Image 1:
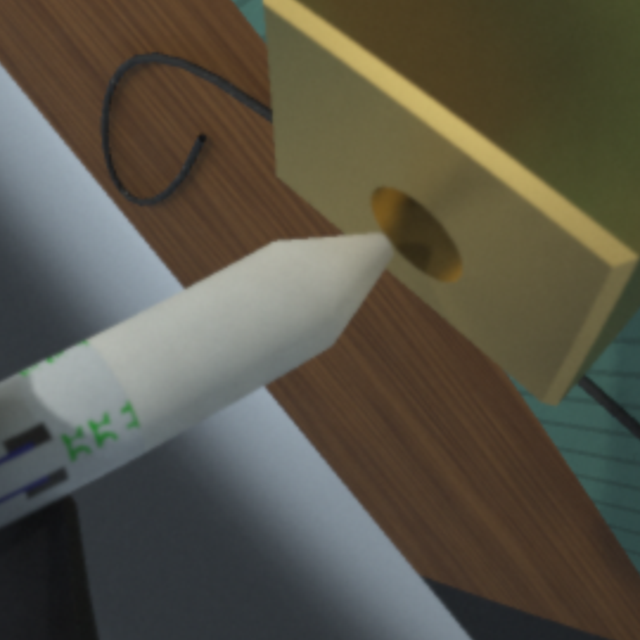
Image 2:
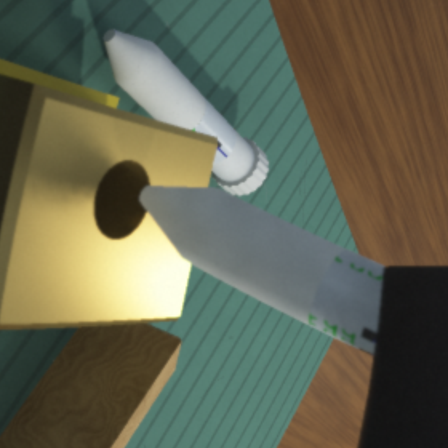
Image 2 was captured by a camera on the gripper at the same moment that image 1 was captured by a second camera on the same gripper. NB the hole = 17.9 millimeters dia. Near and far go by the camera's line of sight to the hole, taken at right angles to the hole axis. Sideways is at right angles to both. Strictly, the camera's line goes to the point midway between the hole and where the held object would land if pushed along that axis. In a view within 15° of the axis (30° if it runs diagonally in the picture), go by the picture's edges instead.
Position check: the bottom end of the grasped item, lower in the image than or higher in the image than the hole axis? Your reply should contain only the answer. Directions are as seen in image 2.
higher
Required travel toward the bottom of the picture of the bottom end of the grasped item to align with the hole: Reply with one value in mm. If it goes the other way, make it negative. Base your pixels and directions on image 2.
3
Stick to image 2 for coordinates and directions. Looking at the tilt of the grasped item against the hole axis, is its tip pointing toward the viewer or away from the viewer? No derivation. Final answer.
toward
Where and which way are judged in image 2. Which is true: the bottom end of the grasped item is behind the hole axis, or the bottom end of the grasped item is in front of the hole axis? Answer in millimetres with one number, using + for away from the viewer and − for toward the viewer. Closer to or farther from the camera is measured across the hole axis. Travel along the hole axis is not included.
3
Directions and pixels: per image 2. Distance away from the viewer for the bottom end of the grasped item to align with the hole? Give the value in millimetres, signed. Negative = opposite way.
-3
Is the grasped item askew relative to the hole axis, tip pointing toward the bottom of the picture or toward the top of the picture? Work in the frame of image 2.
up
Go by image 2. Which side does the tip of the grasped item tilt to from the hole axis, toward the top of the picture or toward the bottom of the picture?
up
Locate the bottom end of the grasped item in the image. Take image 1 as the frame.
(383, 246)
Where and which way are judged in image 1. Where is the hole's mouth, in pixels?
(415, 235)
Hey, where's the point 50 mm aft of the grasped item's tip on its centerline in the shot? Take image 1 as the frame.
(82, 413)
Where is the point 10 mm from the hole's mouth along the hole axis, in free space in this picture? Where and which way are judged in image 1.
(368, 281)
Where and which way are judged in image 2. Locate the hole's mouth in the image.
(123, 200)
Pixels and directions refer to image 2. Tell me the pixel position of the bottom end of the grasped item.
(146, 194)
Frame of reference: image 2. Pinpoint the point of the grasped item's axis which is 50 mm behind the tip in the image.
(350, 297)
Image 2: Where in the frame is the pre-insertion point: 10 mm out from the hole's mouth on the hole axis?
(156, 212)
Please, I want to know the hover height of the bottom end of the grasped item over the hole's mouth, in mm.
3 mm
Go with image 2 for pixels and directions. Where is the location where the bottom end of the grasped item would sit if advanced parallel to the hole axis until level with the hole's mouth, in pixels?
(134, 190)
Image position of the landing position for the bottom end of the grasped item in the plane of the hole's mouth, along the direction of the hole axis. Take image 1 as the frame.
(399, 231)
